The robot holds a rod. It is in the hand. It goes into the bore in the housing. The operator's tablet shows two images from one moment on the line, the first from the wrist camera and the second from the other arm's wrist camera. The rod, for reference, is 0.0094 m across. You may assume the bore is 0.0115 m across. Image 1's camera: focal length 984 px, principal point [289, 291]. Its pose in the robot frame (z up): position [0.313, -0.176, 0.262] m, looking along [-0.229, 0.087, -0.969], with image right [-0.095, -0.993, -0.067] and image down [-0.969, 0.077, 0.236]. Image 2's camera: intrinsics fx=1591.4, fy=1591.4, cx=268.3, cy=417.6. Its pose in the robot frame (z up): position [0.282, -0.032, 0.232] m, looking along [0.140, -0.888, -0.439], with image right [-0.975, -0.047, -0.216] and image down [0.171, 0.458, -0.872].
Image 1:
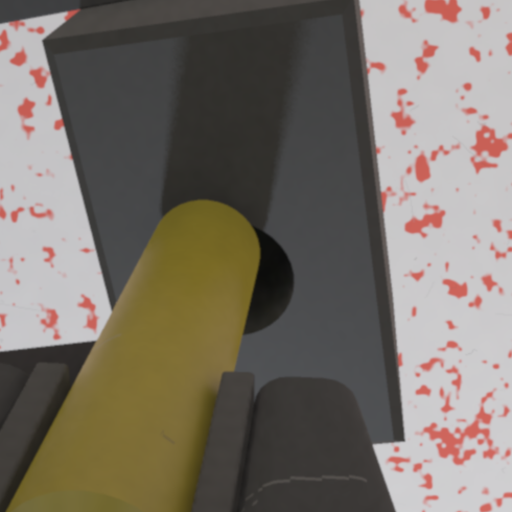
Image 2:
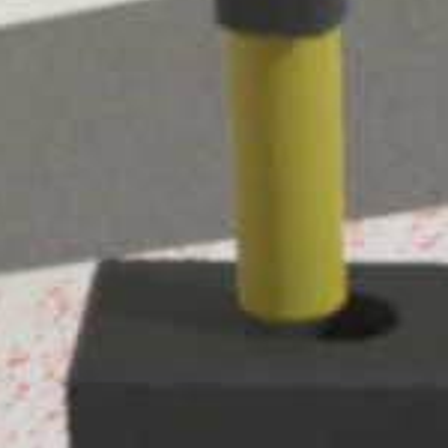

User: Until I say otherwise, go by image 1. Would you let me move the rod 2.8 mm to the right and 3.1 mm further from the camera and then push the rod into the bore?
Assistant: Not yet. Swing the rod's rear end 3° further from the camera, pivoting on its tip. Then make that move, and guide it straight in.

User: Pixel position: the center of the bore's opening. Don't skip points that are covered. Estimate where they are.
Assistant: [230, 280]

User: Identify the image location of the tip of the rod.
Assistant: [207, 246]

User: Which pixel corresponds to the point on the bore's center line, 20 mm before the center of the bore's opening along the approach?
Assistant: [200, 402]

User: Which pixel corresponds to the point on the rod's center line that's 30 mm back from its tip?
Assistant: [140, 427]

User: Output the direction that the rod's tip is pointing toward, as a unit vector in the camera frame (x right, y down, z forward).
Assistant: [0.06, -0.40, 0.91]

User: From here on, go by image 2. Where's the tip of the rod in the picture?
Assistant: [292, 311]

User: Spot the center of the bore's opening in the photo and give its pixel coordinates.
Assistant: [335, 315]

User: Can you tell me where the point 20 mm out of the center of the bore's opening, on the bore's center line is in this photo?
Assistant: [343, 96]

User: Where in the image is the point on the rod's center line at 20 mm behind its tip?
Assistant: [283, 89]

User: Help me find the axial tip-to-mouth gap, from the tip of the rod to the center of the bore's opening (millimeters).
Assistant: 0.9 mm

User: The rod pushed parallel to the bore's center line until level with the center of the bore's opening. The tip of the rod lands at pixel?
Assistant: [292, 320]

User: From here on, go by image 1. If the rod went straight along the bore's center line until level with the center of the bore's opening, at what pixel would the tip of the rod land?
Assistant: [209, 242]
